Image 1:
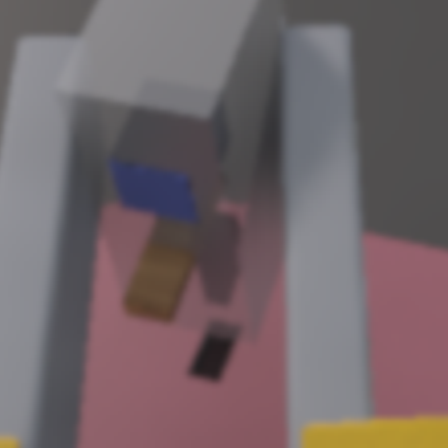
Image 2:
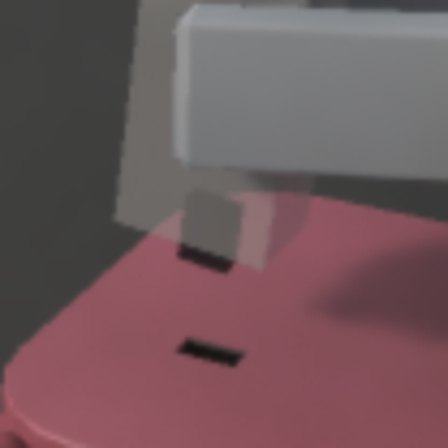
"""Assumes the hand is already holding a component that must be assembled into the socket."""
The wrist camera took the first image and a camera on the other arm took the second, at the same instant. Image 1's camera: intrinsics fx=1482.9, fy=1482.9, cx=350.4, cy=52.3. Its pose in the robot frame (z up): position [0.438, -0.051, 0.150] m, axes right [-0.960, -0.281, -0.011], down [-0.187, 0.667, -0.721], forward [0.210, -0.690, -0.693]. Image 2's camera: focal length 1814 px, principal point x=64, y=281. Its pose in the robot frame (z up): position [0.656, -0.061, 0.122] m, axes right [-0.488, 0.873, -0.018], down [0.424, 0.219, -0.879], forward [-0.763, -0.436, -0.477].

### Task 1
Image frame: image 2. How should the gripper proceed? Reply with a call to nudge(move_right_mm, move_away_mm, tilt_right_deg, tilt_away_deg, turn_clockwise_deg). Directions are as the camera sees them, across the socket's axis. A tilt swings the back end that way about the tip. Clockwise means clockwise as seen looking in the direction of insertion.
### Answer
nudge(0.9, -2.2, -6, 3, 1)

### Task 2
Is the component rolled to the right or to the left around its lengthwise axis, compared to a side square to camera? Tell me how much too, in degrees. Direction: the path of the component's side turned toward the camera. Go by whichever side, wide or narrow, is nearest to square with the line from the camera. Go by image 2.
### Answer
Can't tell exactly from this view: probably between 35 degrees left and 2 degrees right. I'd look again from closer, or from another side.

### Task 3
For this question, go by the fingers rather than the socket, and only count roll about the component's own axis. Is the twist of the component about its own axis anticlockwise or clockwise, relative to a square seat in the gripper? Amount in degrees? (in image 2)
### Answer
clockwise, 18 degrees
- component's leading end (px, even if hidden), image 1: x=226, y=280
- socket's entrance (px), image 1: x=214, y=350
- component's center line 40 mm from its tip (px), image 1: x=175, y=46
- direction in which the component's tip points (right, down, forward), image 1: [0.05, 0.64, 0.77]
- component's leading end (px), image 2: x=205, y=262
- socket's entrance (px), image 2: x=210, y=351
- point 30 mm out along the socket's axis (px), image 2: x=216, y=128
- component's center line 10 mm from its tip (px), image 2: x=216, y=190
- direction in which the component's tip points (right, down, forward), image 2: [-0.08, 0.84, 0.53]
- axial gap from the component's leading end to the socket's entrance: 11.3 mm
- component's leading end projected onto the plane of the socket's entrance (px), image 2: x=204, y=342
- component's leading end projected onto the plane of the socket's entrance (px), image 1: x=233, y=341
